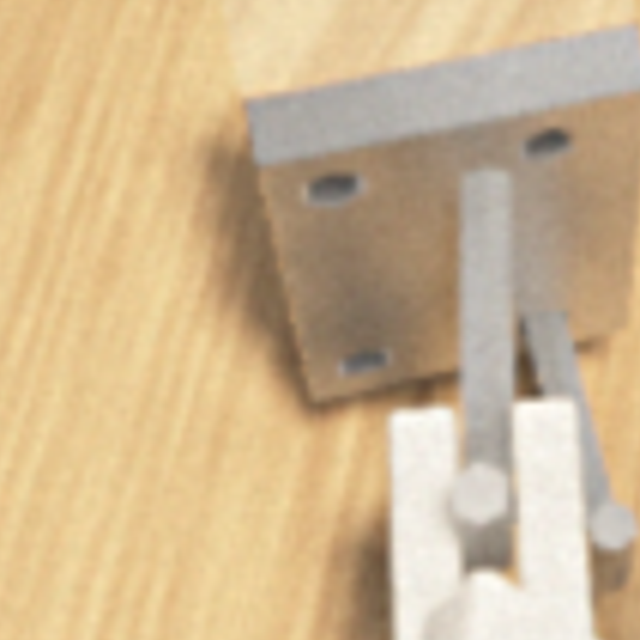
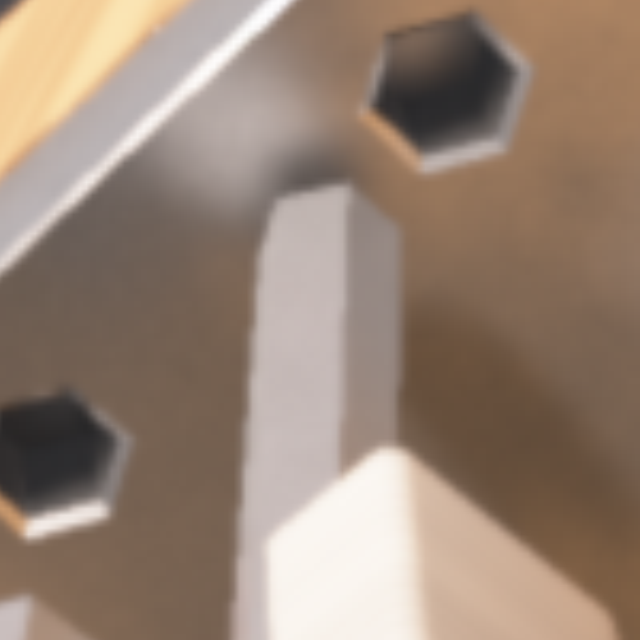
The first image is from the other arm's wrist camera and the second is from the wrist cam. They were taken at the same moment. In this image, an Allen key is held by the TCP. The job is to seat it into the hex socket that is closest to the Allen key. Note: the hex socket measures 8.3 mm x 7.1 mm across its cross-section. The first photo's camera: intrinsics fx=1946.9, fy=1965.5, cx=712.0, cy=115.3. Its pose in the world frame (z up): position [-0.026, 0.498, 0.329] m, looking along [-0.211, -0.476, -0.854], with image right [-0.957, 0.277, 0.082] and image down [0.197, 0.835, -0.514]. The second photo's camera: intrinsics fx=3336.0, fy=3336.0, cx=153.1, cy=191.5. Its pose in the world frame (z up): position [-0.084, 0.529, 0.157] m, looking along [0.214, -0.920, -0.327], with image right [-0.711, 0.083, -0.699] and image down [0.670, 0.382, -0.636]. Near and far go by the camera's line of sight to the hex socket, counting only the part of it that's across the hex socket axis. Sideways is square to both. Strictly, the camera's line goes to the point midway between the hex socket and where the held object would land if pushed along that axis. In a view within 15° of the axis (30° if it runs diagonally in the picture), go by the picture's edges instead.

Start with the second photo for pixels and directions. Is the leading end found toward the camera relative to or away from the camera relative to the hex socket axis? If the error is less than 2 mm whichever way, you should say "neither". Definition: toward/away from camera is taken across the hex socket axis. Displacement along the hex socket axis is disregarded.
away
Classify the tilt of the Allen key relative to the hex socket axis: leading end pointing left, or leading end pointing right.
right
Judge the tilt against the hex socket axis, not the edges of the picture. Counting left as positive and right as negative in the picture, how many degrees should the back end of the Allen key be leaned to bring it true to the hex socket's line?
-11°
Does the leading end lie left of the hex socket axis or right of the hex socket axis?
left
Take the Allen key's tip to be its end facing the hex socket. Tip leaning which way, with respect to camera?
Toward the camera.
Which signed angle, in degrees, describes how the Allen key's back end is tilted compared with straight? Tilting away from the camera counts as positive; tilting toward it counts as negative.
+5°
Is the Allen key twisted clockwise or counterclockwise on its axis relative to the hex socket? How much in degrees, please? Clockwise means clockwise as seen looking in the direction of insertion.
counterclockwise, 2°
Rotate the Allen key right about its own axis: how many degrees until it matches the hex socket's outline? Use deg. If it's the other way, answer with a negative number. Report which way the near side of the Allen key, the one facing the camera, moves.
2
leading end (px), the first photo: [486, 179]
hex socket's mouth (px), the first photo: [548, 145]
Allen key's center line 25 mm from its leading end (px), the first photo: [487, 345]
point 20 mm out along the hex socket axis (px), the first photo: [582, 270]
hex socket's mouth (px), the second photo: [446, 92]
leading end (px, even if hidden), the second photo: [329, 238]
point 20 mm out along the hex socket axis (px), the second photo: [515, 241]
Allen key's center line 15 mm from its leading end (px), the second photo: [322, 401]
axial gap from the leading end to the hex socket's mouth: 3.0 mm
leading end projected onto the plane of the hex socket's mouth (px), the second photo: [321, 216]
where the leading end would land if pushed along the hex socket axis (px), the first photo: [481, 160]
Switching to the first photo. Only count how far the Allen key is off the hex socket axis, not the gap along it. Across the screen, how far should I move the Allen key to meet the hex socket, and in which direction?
9.5 mm to the right
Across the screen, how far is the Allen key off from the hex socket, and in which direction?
9.5 mm to the left
